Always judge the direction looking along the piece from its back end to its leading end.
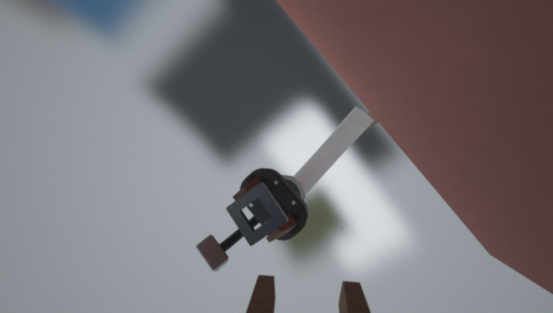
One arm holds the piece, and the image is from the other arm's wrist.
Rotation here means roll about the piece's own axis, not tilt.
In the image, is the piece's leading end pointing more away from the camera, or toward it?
Toward
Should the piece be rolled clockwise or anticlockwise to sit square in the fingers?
Clockwise
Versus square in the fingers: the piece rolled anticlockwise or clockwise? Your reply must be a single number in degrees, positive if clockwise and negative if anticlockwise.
-6.3
